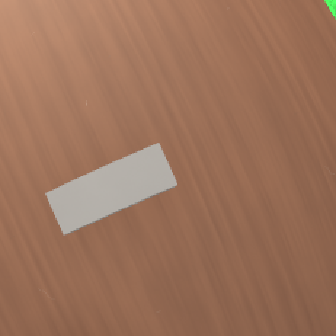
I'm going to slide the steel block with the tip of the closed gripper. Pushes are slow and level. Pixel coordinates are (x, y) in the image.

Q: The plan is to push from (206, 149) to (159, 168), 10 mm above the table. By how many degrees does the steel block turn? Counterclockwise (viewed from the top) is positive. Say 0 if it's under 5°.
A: 0
